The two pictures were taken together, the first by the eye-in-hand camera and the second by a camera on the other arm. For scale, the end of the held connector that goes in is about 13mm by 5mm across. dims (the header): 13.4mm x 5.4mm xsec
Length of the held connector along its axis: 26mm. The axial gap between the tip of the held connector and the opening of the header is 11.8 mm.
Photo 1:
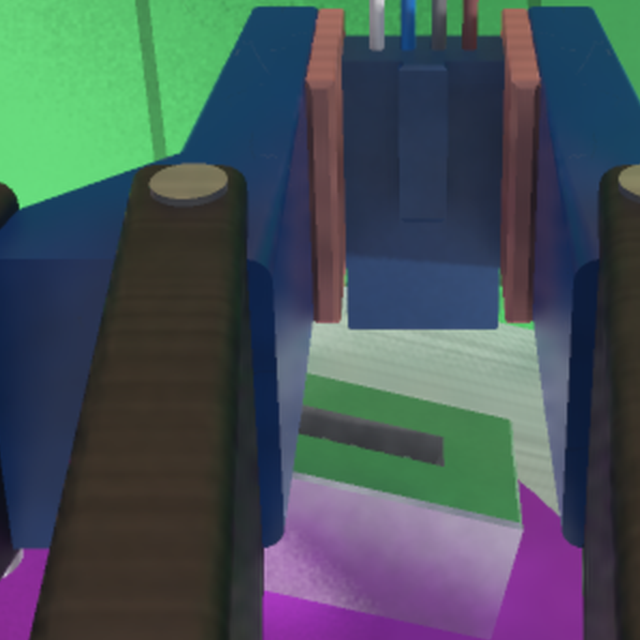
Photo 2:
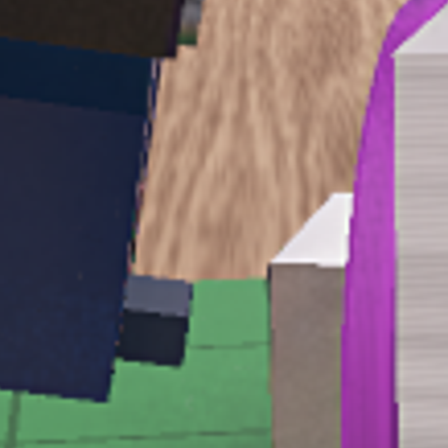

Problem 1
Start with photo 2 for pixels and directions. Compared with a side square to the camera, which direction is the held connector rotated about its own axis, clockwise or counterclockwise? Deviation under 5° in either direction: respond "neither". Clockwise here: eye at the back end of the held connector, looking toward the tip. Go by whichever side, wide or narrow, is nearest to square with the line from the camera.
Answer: Clockwise
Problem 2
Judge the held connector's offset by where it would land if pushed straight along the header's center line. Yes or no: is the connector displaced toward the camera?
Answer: No
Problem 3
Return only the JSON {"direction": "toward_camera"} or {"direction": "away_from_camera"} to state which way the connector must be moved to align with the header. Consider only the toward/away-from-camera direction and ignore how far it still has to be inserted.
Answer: {"direction": "toward_camera"}
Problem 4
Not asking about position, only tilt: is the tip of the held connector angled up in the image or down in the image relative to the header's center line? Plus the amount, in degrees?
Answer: 5° down
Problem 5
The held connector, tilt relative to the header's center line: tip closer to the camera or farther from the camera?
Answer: Farther
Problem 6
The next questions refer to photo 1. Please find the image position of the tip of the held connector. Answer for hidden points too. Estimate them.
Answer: (423, 315)
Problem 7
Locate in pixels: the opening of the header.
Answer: (370, 434)
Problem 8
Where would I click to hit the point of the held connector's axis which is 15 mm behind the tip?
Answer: (423, 163)
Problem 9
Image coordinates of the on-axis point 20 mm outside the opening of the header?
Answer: (424, 229)
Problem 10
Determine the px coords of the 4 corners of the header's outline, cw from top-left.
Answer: (300, 404), (443, 436), (444, 466), (294, 432)
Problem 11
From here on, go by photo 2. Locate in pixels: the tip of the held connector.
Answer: (188, 323)
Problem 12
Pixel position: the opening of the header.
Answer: (302, 323)
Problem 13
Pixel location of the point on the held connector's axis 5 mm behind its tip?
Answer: (137, 317)
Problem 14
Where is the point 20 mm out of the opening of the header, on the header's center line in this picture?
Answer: (101, 314)
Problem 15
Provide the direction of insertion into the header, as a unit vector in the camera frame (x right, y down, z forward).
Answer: [0.98, 0.01, -0.20]
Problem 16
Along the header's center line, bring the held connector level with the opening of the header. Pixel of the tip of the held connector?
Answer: (306, 329)
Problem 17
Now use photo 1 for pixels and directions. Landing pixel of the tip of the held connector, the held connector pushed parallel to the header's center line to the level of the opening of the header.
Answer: (391, 433)
